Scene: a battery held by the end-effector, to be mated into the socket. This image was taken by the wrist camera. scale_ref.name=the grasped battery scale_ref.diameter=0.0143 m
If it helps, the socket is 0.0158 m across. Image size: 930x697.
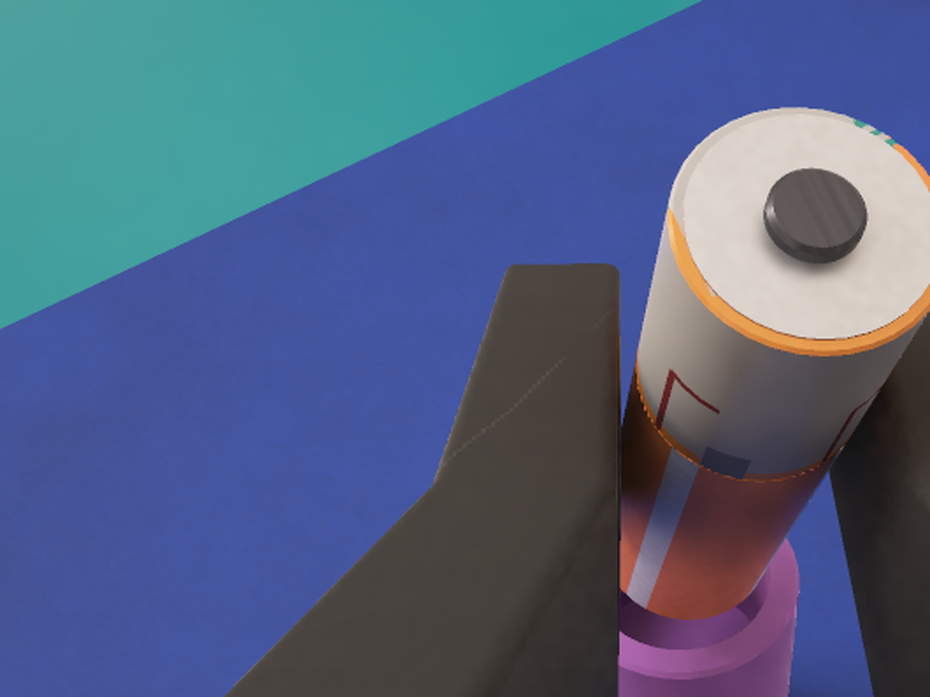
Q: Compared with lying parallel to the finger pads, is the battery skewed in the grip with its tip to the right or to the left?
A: Left
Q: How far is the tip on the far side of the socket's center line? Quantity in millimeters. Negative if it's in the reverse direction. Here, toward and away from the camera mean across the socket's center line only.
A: -0.5
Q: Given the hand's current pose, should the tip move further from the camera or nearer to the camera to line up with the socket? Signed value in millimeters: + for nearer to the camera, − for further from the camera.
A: -0.5
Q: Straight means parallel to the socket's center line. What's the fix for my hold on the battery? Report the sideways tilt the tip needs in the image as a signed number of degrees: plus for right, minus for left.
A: 7°
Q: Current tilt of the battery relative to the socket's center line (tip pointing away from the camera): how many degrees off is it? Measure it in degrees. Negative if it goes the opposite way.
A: +19
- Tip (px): (685, 537)
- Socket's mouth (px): (679, 572)
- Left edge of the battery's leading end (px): (600, 534)
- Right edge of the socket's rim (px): (770, 572)
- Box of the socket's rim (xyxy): [589, 502, 769, 650]
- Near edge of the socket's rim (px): (679, 650)
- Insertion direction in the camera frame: [0.04, 0.68, 0.73]
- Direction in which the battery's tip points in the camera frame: [-0.08, 0.40, 0.91]
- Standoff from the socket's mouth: 5.6 mm
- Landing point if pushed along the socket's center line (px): (685, 577)
